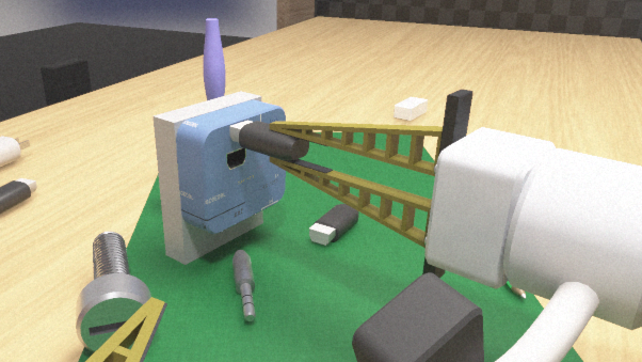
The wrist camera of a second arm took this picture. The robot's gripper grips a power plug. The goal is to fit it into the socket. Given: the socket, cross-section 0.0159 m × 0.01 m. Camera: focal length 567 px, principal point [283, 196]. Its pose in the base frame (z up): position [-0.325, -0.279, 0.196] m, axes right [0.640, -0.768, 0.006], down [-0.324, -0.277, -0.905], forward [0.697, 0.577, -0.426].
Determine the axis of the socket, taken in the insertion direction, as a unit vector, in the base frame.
[0.00, 1.00, 0.00]
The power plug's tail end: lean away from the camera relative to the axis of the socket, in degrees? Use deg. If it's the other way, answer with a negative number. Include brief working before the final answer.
If it were straight, the power plug would be seen about 48° from end-on
It's seen about 48° from end-on
Its tail end leans 48 - 48 = 0°
Answer: 0
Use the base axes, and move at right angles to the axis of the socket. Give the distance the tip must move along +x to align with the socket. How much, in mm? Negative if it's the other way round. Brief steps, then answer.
Move down in the image ≈ 16.1 mm, along [-0.45, 0.00, -0.89]
Move farther from the camera ≈ 7.1 mm, along [0.89, 0.00, -0.45]
x: 16.1 × -0.45 + 7.1 × 0.89 = -0.9 mm
Answer: -0.9
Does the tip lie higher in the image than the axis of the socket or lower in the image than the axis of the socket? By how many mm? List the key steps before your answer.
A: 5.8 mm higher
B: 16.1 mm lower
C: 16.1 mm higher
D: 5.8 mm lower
Tip at [238, 130], socket at [236, 158]
Gap along the axis ≈ 1.4 mm
Pushed straight in, it lands at [236, 130]
Its miss has a component of 27.1 px up in the image
Scale that way ≈ 1.68 px/mm
Offset = 27.1 / 1.68 = 16.1 mm
Answer: C
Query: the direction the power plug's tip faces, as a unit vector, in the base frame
[0.00, 1.00, 0.00]
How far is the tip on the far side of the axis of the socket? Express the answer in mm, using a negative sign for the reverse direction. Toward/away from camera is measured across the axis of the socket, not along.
-7.1
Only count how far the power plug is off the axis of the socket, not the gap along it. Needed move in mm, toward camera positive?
-7.1 mm
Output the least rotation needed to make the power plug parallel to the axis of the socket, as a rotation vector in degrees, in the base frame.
[0, 0, 0]
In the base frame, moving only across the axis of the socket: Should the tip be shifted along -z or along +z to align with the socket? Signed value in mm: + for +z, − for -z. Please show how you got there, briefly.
Move down in the image ≈ 16.1 mm, along [-0.45, 0.00, -0.89]
Move farther from the camera ≈ 7.1 mm, along [0.89, 0.00, -0.45]
z: 16.1 × -0.89 + 7.1 × -0.45 = -17.5 mm
Answer: -17.5
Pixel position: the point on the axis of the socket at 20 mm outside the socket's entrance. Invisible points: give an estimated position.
[261, 166]
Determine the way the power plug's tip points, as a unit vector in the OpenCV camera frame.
[-0.77, -0.28, 0.58]
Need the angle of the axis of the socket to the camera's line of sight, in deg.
49°
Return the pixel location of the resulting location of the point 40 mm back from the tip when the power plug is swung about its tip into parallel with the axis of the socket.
[291, 146]
